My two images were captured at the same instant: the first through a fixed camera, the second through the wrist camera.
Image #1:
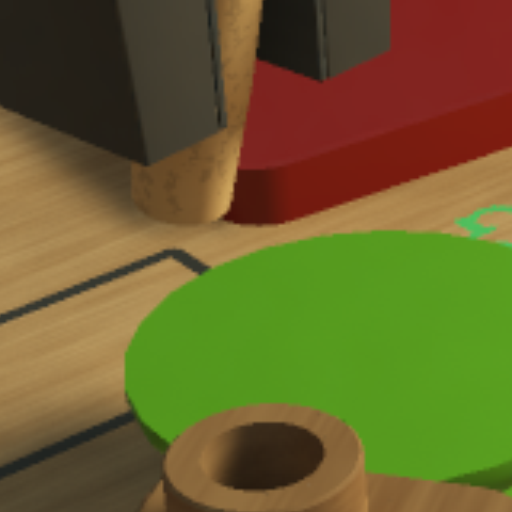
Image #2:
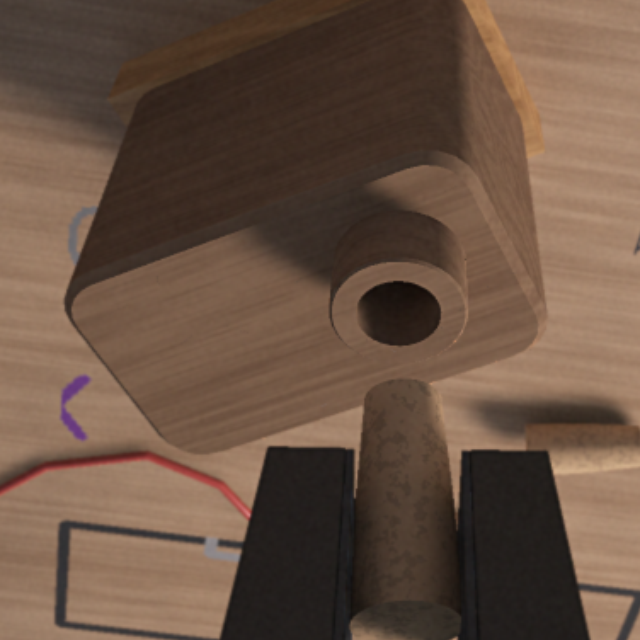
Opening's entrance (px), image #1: (262, 455)
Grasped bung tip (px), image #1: (181, 197)
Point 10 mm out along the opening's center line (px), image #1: (254, 369)
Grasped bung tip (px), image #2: (402, 400)
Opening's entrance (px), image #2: (398, 314)
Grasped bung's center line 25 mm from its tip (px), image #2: (406, 606)
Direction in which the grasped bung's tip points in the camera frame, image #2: [-0.02, -0.67, 0.74]
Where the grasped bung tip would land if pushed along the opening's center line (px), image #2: (405, 265)
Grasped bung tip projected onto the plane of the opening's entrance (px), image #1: (205, 421)
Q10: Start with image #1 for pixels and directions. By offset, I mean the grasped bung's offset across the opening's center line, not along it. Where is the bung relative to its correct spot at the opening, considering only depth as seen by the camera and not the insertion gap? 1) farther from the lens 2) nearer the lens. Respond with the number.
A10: 1
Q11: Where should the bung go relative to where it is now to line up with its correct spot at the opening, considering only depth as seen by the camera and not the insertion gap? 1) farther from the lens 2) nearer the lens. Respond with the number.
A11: 2
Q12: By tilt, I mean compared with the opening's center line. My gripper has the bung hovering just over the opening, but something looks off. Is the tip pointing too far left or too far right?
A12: Too far left.
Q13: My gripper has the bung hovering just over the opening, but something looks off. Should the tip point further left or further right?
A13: Further right.
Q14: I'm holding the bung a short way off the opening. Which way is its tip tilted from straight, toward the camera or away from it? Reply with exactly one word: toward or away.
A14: away
